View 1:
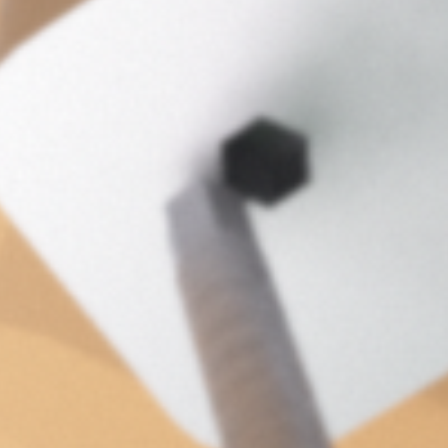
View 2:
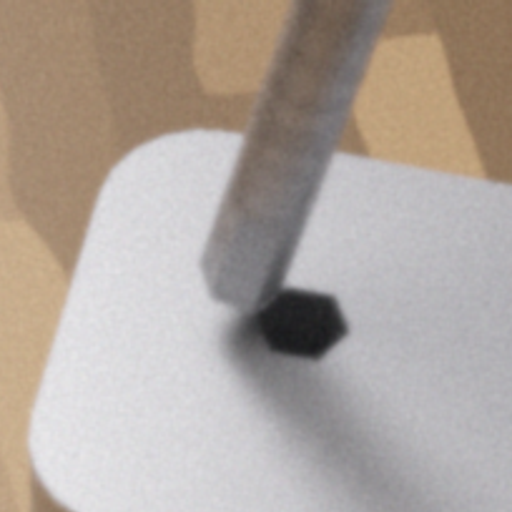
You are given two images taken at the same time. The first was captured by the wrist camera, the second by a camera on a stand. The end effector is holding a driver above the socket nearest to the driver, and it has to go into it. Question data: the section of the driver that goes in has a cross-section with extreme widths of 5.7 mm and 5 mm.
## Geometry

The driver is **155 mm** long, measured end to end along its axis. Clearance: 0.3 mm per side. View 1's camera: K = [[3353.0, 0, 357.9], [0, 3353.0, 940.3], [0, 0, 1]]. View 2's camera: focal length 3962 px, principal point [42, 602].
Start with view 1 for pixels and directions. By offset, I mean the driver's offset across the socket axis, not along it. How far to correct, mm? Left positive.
-3.6 mm

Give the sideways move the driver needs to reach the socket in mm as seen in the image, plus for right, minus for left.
+3.6 mm

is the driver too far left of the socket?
yes

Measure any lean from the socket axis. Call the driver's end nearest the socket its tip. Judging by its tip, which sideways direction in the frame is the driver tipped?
Left

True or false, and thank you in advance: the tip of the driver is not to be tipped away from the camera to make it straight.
True

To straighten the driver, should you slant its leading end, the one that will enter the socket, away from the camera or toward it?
toward

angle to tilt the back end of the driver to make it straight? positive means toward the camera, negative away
-6°

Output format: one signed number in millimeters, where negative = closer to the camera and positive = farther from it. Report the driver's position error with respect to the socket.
2.7

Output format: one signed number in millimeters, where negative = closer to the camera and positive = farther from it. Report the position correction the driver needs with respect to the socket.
-2.7

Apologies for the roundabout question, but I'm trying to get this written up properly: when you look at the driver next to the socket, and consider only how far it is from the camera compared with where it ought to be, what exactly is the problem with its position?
It's too far from the camera
